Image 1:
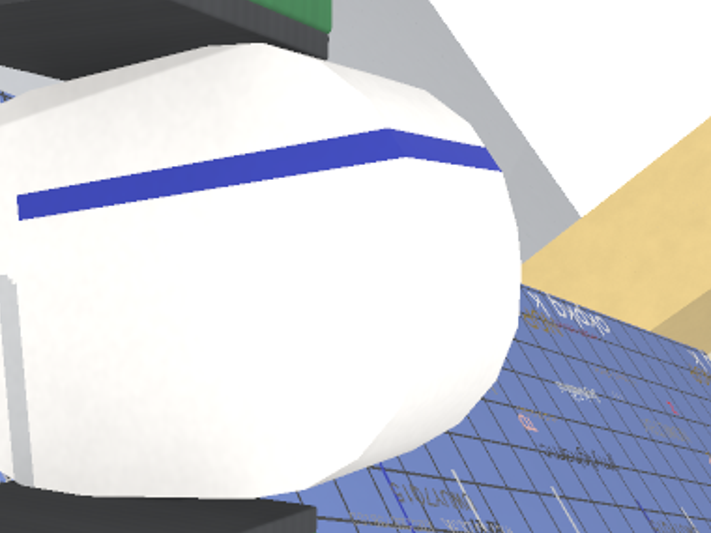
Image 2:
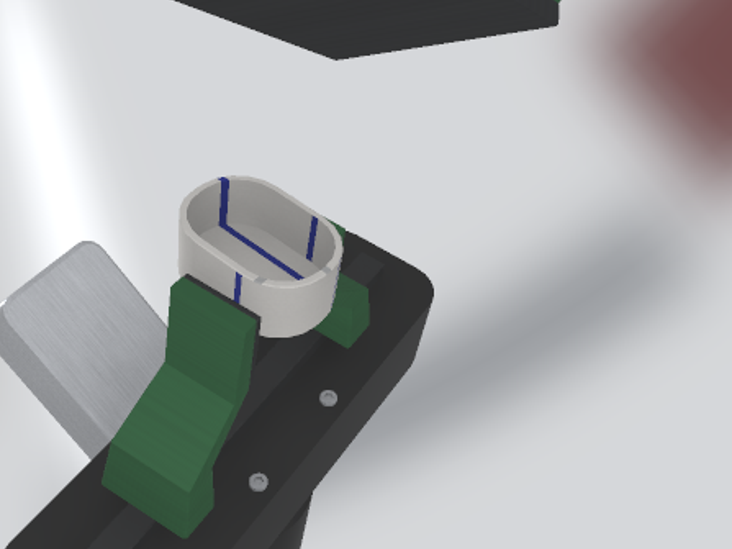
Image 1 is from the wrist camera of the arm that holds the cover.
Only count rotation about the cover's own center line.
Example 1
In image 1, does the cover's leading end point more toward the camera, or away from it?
away
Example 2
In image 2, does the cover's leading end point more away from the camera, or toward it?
toward
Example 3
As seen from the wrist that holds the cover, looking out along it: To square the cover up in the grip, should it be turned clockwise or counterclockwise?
clockwise
